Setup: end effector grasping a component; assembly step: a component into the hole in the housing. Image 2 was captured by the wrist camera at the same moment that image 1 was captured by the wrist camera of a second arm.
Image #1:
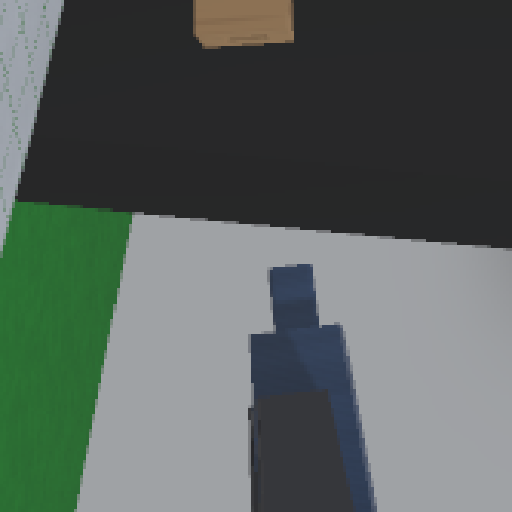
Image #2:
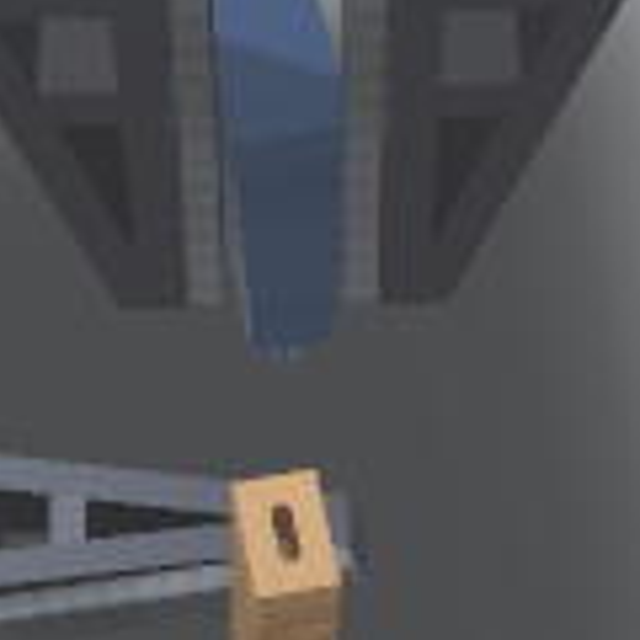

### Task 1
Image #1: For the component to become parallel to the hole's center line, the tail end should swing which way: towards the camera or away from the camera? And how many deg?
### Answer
away, 1.4 degrees

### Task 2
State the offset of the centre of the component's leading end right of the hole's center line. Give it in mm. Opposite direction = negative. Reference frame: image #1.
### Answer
3.5

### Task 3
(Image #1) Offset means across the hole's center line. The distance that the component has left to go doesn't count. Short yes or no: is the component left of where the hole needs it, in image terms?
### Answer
No

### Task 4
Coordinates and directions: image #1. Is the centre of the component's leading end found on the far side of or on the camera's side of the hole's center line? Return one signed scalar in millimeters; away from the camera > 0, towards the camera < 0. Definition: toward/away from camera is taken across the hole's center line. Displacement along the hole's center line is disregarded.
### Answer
-0.5

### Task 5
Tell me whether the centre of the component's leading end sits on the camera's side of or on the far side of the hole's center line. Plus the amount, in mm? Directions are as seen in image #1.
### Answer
camera's side, 0.5 mm

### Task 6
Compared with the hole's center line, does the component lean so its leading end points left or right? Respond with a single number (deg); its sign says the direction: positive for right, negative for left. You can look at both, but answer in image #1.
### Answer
-4.1
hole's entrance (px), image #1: (245, 38)
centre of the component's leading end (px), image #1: (289, 266)
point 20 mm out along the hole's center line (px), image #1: (253, 227)
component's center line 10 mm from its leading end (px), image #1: (301, 367)
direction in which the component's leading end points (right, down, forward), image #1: [-0.11, -0.93, 0.35]
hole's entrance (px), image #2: (285, 532)
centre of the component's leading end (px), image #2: (280, 343)
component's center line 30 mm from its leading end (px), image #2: (274, 84)
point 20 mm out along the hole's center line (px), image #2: (291, 413)
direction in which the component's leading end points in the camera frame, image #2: [0.01, 0.57, 0.82]
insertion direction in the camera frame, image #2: [-0.02, 0.52, 0.86]
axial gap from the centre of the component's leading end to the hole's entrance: 24.1 mm
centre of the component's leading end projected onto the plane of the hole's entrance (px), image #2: (275, 491)
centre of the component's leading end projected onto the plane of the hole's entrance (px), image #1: (278, 35)
